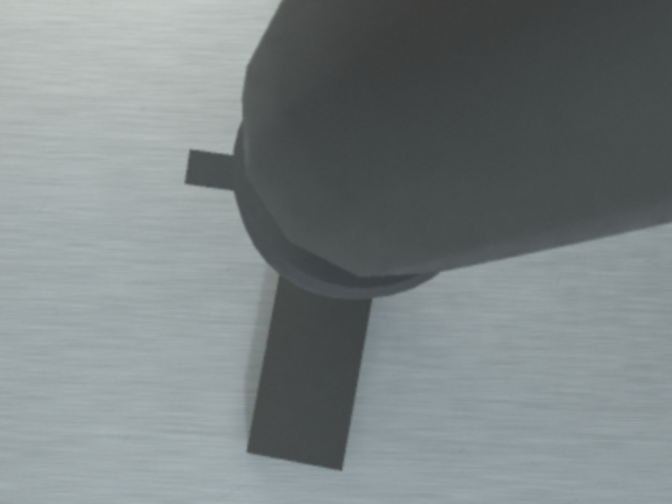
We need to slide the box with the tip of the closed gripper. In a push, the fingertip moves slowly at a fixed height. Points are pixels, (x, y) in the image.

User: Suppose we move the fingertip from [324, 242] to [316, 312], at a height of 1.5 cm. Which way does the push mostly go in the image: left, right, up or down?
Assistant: down

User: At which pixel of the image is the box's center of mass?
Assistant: [309, 367]

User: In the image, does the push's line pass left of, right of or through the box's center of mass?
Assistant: Through it

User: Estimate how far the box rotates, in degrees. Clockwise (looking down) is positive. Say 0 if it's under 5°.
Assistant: 0
